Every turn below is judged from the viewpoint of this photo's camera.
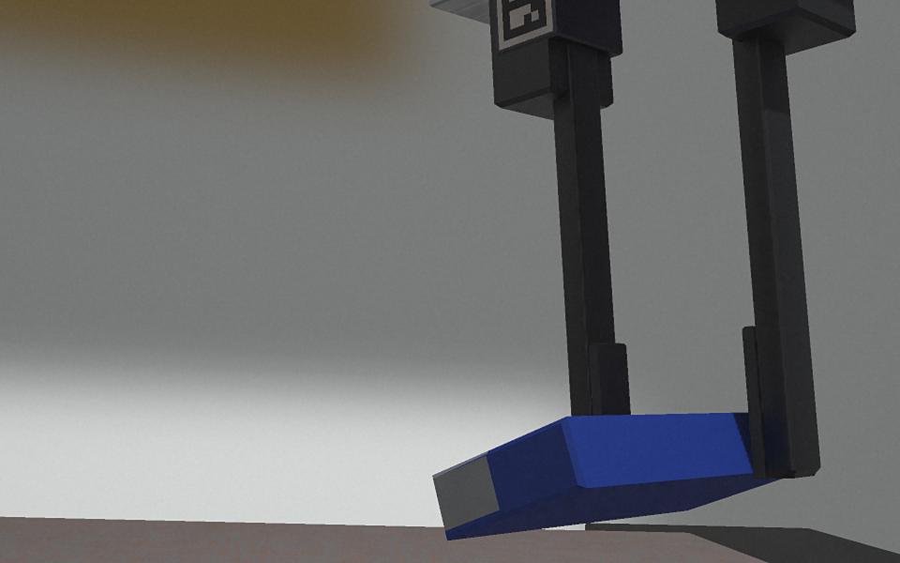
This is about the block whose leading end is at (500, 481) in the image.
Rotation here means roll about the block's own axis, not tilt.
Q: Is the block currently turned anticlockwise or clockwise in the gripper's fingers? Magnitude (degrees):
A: Anticlockwise, 16 degrees
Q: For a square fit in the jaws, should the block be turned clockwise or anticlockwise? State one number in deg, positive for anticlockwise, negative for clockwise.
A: -16
